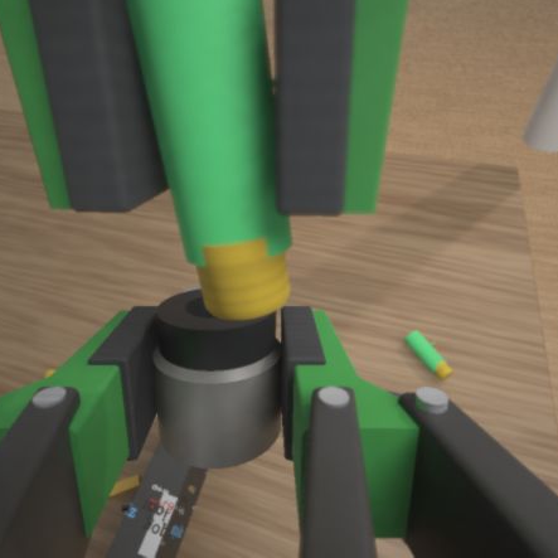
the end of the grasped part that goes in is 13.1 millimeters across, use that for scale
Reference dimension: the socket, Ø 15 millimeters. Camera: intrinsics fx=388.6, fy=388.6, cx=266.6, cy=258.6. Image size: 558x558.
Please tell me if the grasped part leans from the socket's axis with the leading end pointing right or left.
Right

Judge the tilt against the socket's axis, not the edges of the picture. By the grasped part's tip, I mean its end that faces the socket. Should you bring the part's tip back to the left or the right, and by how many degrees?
The left, 9°

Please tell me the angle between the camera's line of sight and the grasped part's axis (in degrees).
64 degrees

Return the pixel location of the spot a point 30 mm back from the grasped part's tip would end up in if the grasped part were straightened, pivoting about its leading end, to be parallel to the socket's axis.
[245, 87]

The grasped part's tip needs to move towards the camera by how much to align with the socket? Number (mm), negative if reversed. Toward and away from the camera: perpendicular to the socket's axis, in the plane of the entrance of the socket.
-29

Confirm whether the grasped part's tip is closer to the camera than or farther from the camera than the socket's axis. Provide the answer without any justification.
Closer

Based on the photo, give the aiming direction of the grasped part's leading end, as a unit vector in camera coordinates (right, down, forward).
[0.14, 0.92, 0.36]

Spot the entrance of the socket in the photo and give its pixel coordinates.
[217, 305]

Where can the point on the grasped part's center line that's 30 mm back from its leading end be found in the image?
[210, 86]

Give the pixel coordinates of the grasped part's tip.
[247, 298]

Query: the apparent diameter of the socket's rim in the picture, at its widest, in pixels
65 px

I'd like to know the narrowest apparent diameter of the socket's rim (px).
23 px

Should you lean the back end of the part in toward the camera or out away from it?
away

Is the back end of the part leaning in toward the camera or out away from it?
toward

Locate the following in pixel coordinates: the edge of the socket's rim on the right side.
[249, 304]

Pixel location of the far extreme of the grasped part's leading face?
[245, 282]

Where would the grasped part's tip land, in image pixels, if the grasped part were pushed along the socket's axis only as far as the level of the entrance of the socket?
[248, 369]

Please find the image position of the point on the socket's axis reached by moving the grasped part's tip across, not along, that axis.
[215, 255]
